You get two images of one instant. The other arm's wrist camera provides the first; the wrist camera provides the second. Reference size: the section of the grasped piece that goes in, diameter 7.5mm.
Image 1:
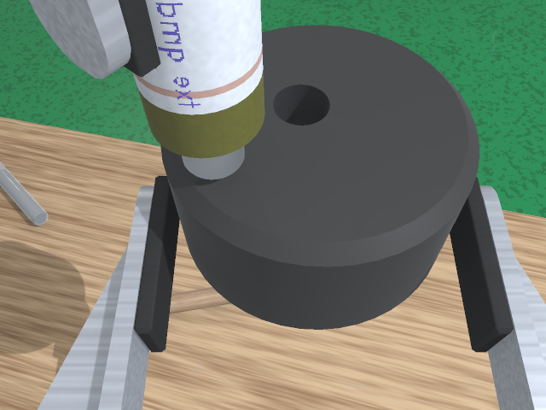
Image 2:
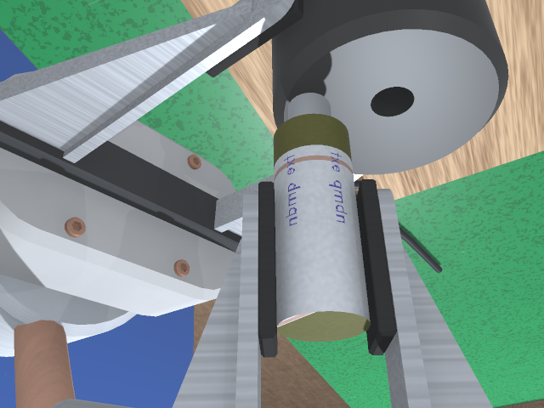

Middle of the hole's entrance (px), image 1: (301, 104)
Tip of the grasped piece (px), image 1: (214, 156)
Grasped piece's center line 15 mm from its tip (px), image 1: (197, 55)
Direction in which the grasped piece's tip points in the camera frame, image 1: [0.01, 0.56, 0.83]
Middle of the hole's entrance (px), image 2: (392, 102)
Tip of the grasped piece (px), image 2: (308, 107)
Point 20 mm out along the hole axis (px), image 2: (409, 196)
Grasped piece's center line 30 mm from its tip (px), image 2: (319, 262)
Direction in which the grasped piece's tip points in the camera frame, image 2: [-0.02, -0.85, 0.52]
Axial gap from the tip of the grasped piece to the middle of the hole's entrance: 2 mm
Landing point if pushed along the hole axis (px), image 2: (308, 99)
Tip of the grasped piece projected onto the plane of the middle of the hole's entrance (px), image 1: (215, 166)
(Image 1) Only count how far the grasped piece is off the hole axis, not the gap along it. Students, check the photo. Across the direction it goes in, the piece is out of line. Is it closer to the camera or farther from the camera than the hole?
Closer
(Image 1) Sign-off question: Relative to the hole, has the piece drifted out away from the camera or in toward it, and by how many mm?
In toward the camera, 10 mm
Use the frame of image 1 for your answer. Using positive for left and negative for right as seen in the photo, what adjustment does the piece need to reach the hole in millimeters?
-11 mm
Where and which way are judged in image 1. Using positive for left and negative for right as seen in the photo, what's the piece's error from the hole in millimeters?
+11 mm
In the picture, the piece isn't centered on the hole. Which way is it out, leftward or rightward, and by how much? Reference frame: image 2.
Leftward, 15 mm
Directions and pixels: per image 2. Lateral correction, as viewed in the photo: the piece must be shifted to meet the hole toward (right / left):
Right
